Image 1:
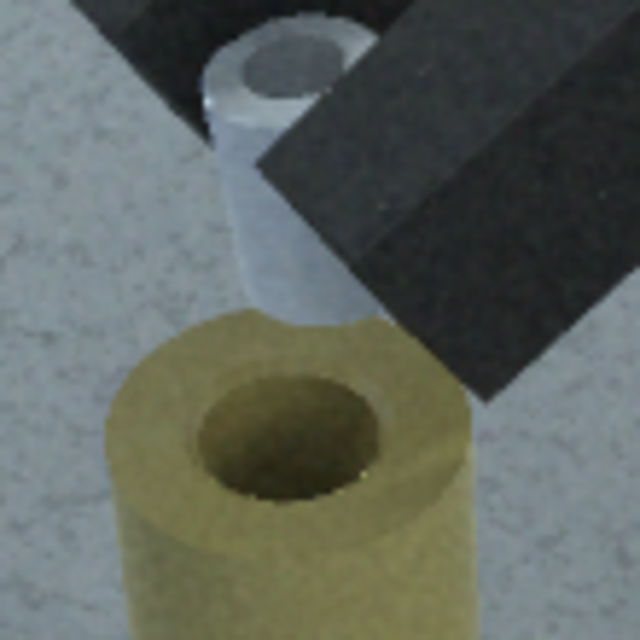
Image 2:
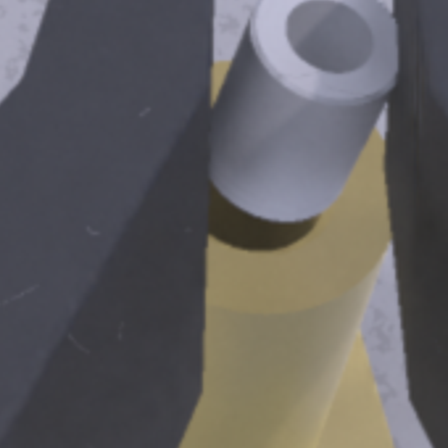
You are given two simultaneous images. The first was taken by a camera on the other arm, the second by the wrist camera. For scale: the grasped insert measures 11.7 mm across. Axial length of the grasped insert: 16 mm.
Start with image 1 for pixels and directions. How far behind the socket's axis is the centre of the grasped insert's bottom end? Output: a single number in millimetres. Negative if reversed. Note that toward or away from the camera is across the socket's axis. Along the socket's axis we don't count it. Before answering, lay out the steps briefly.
Image 1: lower end at (333, 267), socket at (288, 427)
Image 2: lower end at (274, 155), socket at (255, 181)
Let g be the gap along the axis, d the offset away from image 1's camera, and s the offset to the right in image 1
s ≈ 3.7 mm
In image 1 it looks 10.0 mm out along the axis: 0.72 g + 0.7 d - 0.01 s = 10.0
In image 2 it looks 0.9 mm across the axis (right is positive): 0.92 d - 0.39 s = 0.9
Solving: g = 11.5 mm, d = 2.5 mm
Answer: 2.5
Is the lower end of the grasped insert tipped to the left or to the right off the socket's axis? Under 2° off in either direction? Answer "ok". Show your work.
Lower end at (333, 267)
10 mm back along its center line: (308, 143)
If it were straight, that would be at (324, 148)
The difference has a component of 15.5 px to the left
At about 16.06 px/mm, that's 15.5 / 16.06 = 1.0 mm
Its top leans asin(1.0 / 10) = 6° that way, so its lower end points to the right
Answer: Right
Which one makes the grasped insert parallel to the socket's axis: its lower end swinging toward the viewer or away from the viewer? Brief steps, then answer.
If it were straight, the grasped insert would be seen about 48° from end-on
It's seen about 52° from end-on
Its top leans 52 - 48 = 4° away from the viewer, so its lower end points toward the viewer
Answer: Away
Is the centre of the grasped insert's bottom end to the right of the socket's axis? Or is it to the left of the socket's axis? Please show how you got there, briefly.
Lower end at (333, 267), socket at (288, 427)
Gap along the axis ≈ 11.5 mm
Pushed straight in, it lands at (342, 396)
Its miss has a component of 56.5 px to the right
Scale that way ≈ 15.22 px/mm
Offset = 56.5 / 15.22 = 3.7 mm
Answer: Right
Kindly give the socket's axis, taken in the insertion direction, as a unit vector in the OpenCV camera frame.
[-0.01, 0.70, 0.71]
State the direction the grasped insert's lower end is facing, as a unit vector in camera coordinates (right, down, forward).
[0.09, 0.74, 0.67]
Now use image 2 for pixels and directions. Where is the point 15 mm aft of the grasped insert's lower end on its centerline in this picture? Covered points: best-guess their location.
(326, 42)
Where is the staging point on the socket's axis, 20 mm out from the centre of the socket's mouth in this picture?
(290, 45)
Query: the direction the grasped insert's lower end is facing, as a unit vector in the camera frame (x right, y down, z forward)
[-0.22, 0.66, 0.72]
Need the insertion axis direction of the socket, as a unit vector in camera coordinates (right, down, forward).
[-0.11, 0.65, 0.75]
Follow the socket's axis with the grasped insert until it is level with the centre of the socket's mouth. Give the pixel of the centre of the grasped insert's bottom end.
(254, 229)
